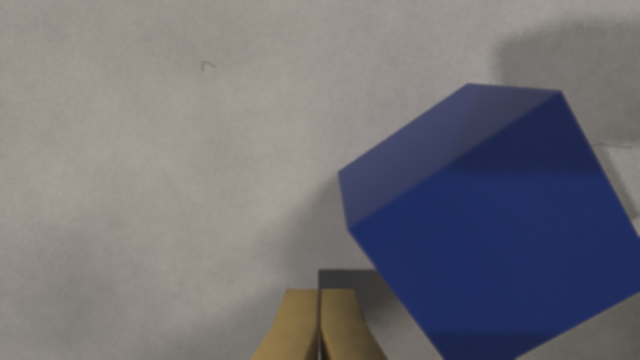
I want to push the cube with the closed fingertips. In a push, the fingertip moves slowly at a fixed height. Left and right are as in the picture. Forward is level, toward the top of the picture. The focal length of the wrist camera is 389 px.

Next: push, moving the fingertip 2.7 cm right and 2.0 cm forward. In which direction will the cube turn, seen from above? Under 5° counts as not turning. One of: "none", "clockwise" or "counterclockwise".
counterclockwise

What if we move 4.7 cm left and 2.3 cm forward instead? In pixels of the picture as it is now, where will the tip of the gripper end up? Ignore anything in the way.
[131, 244]

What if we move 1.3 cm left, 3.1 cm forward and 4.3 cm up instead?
[224, 324]

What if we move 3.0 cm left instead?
[209, 324]

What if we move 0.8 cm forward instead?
[319, 297]

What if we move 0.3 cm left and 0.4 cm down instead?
[308, 314]
